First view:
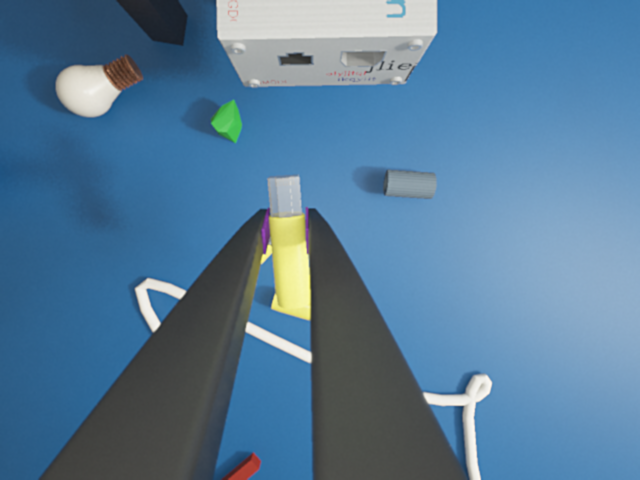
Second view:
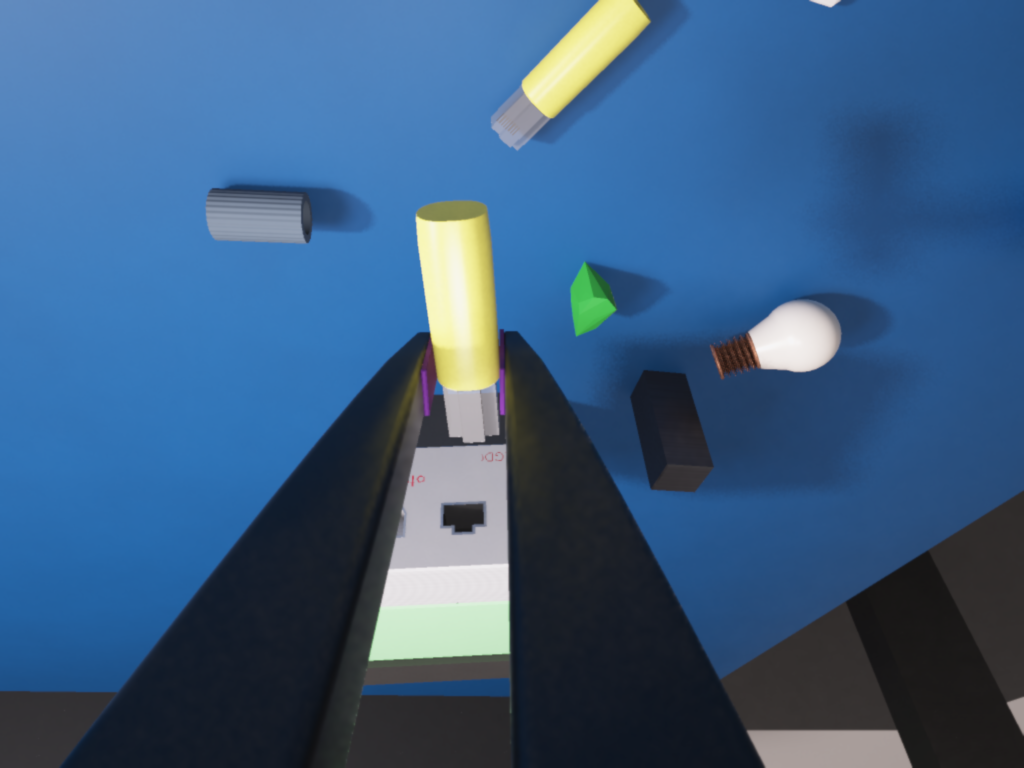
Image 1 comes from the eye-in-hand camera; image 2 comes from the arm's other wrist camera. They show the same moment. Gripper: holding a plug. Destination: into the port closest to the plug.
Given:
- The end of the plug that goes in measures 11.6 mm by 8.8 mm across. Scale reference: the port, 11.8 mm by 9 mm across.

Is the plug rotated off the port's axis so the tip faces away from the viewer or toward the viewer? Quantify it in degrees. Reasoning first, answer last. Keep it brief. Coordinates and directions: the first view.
If it were straight, the plug would be seen about 82° from end-on
It's seen about 97° from end-on
Its tail end leans 97 - 82 = 15° away from the viewer, so its tip points toward the viewer
So: 15° toward
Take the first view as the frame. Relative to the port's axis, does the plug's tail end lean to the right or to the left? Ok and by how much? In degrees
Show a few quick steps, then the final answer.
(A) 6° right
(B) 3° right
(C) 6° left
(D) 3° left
Tip at (283, 176)
50 mm back along its center line: (293, 295)
If it were straight, that would be at (285, 306)
The difference has a component of 7.3 px to the right
At about 2.49 px/mm, that's 7.3 / 2.49 = 2.9 mm
Its tail end leans asin(2.9 / 50) = 3° that way, so its tip points to the left
So: B
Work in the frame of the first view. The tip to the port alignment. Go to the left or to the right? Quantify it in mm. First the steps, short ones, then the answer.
Tip at (283, 176), port at (296, 60)
Gap along the axis ≈ 43.7 mm
Pushed straight in, it lands at (281, 59)
Its miss has a component of 14.0 px to the left
Scale that way ≈ 2.66 px/mm
Offset = 14.0 / 2.66 = 5.3 mm
So: 5.3 mm right
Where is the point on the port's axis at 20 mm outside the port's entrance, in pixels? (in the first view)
(296, 113)
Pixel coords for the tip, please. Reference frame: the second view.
(475, 427)
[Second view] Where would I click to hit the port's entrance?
(463, 514)
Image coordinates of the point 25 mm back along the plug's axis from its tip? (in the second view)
(465, 337)
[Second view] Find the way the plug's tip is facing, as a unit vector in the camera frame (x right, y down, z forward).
[0.05, 0.82, 0.57]
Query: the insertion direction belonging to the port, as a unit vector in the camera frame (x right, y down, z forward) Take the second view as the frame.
[0.00, 0.65, 0.76]
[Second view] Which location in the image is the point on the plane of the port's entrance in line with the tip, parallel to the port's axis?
(481, 517)
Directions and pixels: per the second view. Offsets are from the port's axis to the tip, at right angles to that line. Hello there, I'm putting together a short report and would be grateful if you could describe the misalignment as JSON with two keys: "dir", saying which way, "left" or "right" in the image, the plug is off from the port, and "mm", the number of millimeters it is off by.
{"dir": "right", "mm": 5.1}
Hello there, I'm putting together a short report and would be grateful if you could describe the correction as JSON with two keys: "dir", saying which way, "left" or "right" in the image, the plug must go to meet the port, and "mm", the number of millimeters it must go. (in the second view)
{"dir": "left", "mm": 5.1}
